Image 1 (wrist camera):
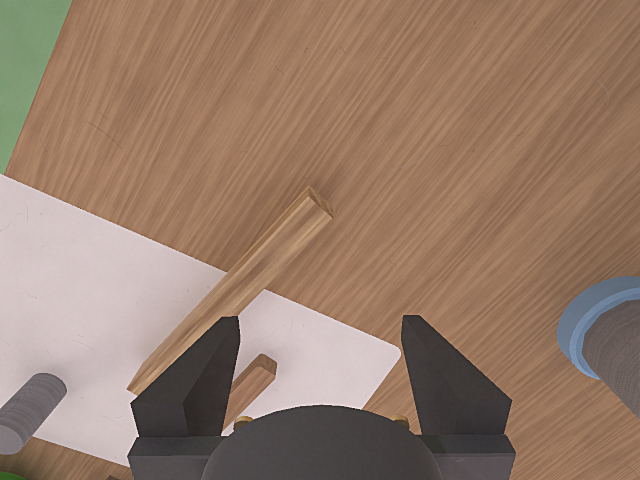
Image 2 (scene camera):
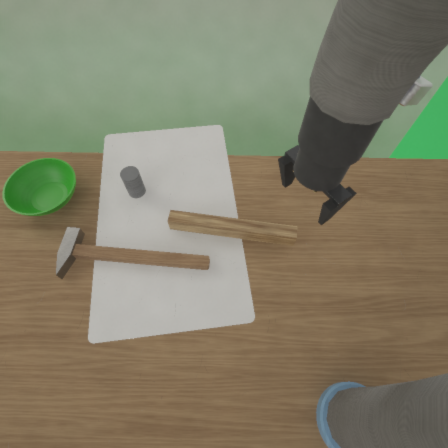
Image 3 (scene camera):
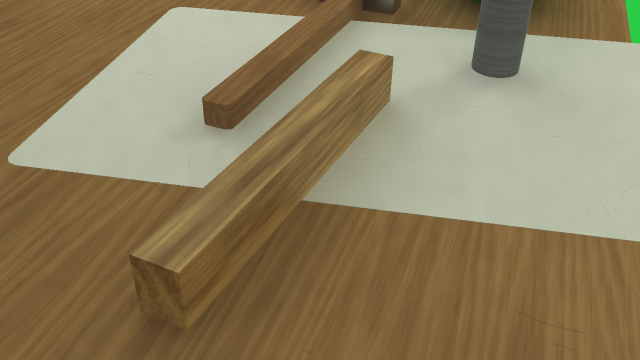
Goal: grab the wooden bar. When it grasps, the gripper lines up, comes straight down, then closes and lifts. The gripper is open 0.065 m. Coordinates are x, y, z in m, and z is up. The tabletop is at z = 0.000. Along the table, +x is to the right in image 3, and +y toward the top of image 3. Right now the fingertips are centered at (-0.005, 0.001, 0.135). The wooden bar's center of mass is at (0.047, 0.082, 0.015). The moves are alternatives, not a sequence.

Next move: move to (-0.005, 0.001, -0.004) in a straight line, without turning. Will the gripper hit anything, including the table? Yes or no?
Yes

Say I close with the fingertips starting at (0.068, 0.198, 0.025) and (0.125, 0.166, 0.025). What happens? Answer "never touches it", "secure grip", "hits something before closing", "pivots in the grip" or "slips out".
secure grip

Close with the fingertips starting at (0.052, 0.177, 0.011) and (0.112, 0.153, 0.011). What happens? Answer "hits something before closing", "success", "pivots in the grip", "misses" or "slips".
success

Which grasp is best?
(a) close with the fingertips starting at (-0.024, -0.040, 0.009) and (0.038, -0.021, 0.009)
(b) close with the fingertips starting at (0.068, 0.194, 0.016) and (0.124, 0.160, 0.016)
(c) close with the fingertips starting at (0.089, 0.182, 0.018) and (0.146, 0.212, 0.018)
(b)

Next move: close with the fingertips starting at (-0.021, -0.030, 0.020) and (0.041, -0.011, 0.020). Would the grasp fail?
Yes
